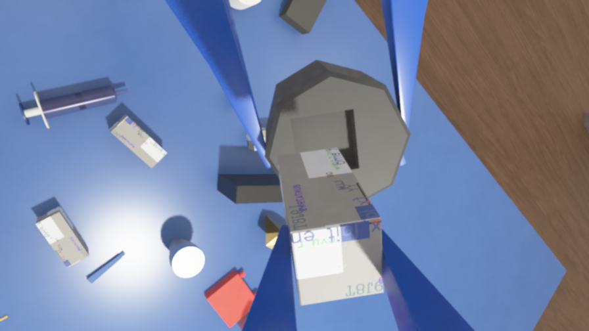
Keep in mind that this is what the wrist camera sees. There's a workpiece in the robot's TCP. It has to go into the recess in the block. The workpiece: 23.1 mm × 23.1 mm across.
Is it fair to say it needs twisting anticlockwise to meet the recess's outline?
Yes
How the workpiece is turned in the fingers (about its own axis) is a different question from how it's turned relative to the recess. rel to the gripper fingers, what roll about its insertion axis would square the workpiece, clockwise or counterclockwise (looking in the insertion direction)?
clockwise
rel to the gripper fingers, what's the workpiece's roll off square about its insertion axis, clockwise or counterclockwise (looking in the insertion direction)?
counterclockwise
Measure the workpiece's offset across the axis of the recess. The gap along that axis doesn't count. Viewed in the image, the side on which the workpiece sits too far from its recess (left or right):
Left
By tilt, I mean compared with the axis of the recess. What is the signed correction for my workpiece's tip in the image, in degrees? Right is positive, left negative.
2°
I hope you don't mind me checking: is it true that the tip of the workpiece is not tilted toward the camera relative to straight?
No
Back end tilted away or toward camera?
away
